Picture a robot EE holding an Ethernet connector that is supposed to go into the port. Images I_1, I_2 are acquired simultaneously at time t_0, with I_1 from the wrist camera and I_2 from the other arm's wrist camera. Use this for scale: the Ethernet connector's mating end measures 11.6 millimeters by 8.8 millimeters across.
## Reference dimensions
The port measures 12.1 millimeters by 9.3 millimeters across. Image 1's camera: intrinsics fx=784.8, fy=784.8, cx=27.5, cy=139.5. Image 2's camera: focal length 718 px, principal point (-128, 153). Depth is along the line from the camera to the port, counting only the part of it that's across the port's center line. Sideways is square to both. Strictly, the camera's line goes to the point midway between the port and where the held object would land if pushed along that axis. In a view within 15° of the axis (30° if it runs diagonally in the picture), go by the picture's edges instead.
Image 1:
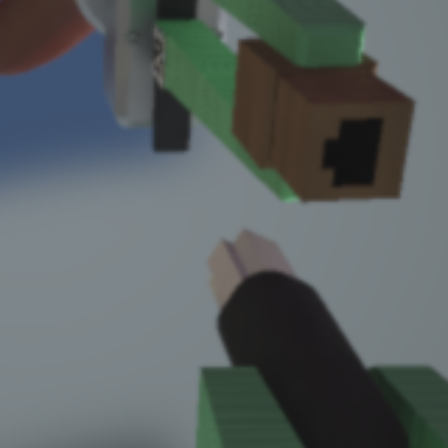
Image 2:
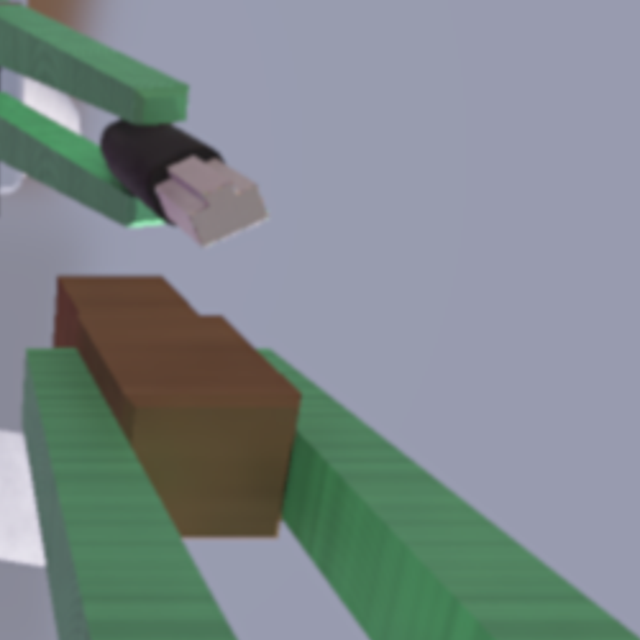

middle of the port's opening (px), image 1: (357, 153)
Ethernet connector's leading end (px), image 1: (241, 261)
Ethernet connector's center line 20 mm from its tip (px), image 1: (277, 332)
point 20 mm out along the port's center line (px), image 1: (418, 208)
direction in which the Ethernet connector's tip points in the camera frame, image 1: [-0.02, -0.38, 0.92]
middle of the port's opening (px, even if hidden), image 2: (105, 321)
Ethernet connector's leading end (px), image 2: (229, 216)
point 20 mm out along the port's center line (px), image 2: (73, 272)
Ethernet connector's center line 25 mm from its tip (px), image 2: (169, 171)
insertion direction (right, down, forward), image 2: [0.00, 0.25, -0.97]
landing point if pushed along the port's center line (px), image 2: (232, 218)
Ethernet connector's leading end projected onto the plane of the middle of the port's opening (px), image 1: (239, 258)

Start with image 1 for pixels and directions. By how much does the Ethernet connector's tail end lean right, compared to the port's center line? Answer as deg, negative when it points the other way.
-1

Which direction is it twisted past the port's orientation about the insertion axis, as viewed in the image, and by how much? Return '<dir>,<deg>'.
clockwise,28

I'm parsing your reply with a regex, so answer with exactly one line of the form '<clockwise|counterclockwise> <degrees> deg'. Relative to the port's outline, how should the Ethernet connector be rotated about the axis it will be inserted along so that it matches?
counterclockwise 28 deg

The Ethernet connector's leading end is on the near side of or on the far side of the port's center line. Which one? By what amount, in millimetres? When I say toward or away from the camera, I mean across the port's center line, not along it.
3.6 mm to the far side

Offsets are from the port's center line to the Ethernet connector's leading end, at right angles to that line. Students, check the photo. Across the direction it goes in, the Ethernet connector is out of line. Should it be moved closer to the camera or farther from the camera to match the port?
Closer
